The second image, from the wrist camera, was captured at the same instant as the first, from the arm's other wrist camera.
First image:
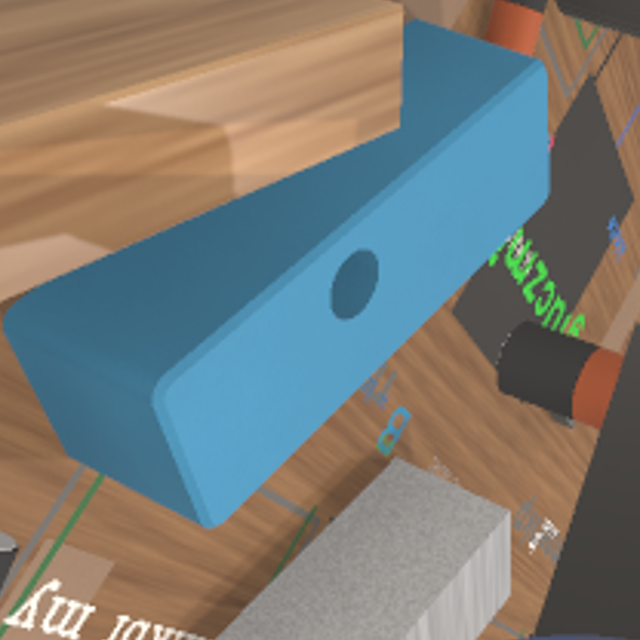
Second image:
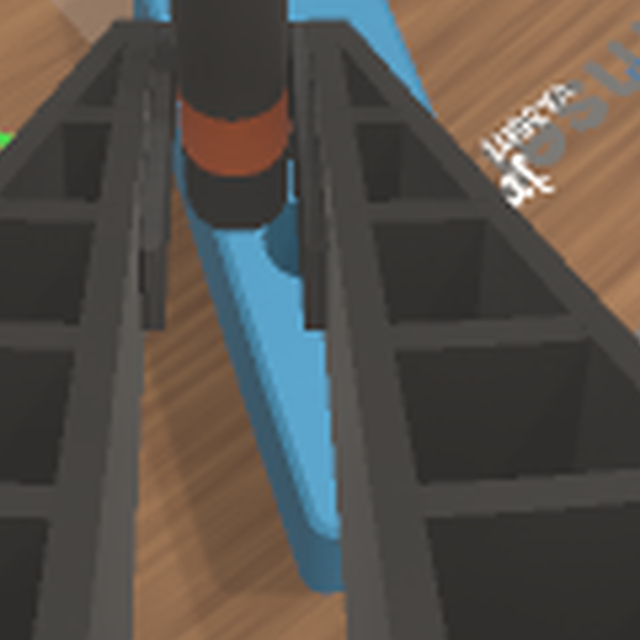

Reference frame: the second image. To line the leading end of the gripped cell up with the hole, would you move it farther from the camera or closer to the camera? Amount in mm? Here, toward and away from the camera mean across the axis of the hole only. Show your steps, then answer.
The second image: tip at (238, 191), hole at (310, 238)
The first image: tip at (514, 356), hole at (355, 284)
Let g be the gap along the axis, d the offset away from the second image's camera, and s the offset to the right in the second image
s ≈ -8.3 mm
In the second image it looks 4.3 mm out along the axis: 0.46 g + 0.89 d + 0.04 s = 4.3
In the first image it looks 22.8 mm out along the axis: 0.85 g + 0.45 d + 0.29 s = 22.8
Solving: g = 37.0 mm, d = -13.9 mm
Answer: 13.9 mm farther
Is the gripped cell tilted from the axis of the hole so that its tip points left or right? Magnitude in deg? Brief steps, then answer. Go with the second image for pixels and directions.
Tip at (238, 191)
30 mm back along its center line: (229, 17)
If it were straight, that would be at (237, 27)
The difference has a component of 9.2 px left
At about 11.42 px/mm, that's 9.2 / 11.42 = 0.8 mm
Its tail end leans asin(0.8 / 30) = 2° that way, so its tip points right
Answer: 2° right
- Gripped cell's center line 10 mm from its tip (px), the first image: (579, 380)
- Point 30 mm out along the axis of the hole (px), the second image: (319, 117)
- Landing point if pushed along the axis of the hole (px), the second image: (238, 334)
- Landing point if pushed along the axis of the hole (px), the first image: (295, 263)
